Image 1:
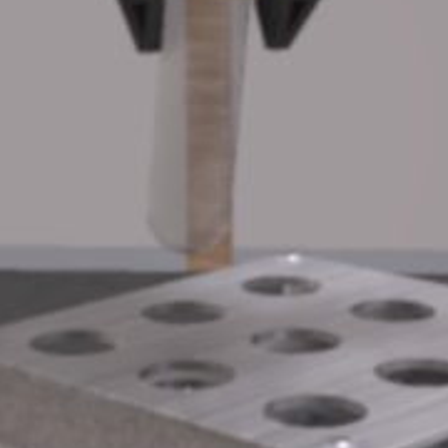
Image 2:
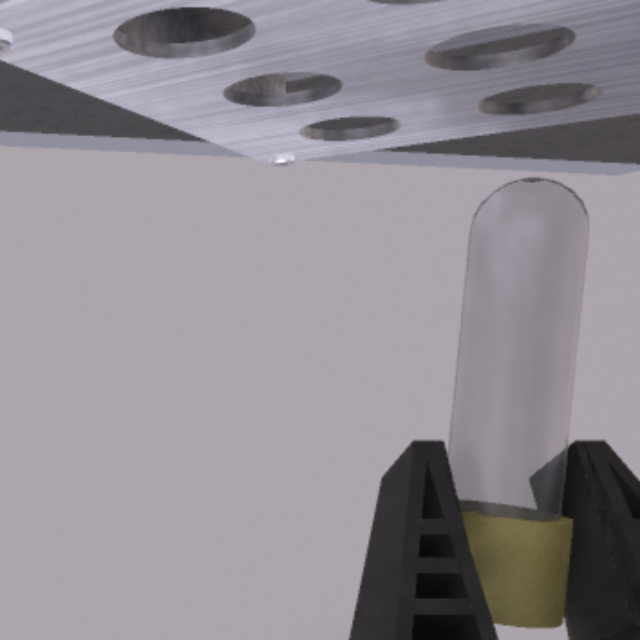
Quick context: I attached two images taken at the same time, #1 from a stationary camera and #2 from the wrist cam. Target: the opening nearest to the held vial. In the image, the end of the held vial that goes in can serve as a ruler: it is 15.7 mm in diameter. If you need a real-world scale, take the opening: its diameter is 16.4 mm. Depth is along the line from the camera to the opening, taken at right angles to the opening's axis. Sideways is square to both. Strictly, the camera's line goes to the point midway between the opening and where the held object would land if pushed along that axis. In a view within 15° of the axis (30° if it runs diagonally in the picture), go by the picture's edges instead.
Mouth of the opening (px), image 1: (184, 312)
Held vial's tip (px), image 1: (185, 252)
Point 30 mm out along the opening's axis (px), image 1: (183, 155)
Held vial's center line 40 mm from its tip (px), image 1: (203, 40)
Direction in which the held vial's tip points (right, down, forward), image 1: [-0.08, 0.98, 0.17]
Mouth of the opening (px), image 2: (536, 100)
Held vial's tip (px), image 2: (533, 179)
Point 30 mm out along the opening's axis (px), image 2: (531, 304)
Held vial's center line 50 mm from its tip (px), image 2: (499, 515)
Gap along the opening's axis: 11.6 mm
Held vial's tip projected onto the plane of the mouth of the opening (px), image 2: (535, 100)
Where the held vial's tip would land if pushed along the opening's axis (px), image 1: (185, 312)
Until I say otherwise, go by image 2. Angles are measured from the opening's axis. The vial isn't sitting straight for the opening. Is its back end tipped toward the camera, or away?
Toward
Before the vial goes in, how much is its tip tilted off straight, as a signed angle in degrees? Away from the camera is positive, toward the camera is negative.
+4°
